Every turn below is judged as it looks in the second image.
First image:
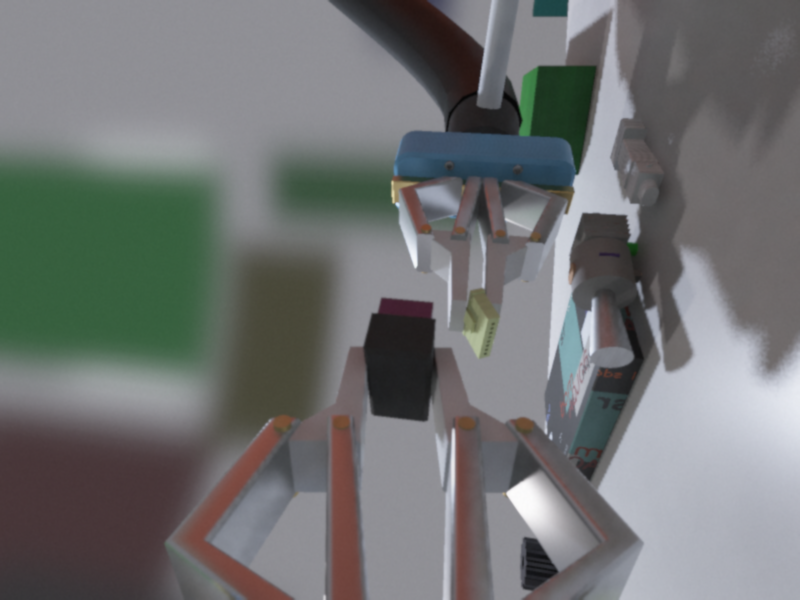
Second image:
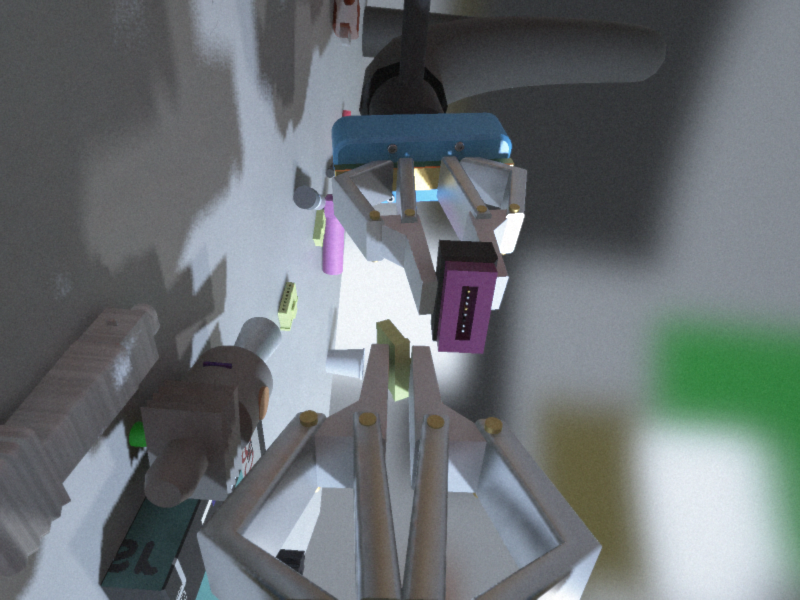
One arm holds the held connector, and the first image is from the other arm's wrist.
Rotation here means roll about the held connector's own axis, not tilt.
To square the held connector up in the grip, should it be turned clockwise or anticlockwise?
clockwise
